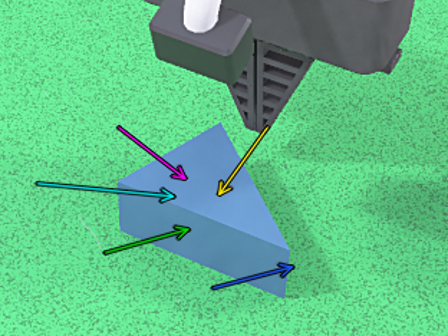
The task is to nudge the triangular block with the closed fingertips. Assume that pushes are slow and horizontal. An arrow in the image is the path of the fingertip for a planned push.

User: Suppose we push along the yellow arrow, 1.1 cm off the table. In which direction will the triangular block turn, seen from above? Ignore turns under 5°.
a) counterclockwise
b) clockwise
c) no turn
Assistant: a
